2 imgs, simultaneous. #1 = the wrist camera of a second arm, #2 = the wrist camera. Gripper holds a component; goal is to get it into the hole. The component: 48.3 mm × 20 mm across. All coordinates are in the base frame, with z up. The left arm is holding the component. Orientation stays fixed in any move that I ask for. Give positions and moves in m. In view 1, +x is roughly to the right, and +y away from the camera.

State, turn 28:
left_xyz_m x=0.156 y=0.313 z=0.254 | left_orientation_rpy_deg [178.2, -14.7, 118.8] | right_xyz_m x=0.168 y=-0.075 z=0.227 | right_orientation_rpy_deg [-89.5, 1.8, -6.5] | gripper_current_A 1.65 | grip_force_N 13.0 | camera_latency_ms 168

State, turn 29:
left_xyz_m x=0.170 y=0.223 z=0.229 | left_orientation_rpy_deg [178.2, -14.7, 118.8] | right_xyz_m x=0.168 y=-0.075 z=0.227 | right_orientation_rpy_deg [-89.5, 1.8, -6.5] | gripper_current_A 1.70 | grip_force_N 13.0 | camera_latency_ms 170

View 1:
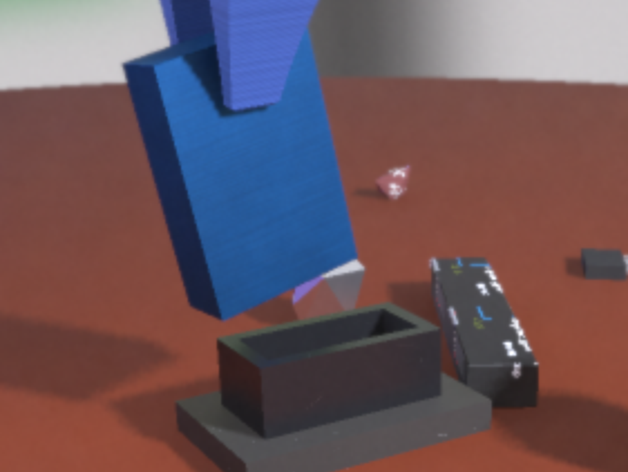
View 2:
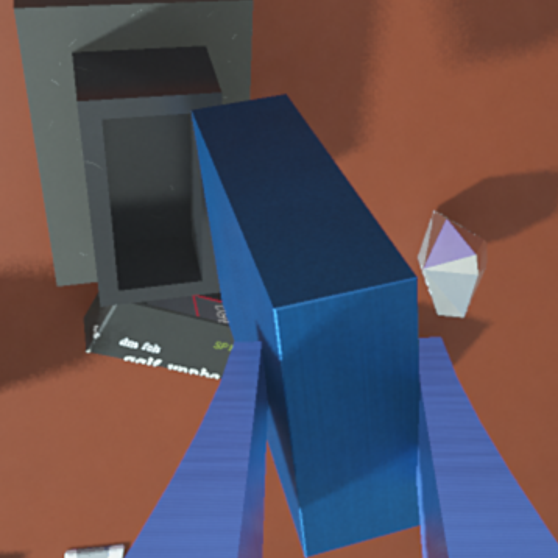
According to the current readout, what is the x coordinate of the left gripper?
0.170 m
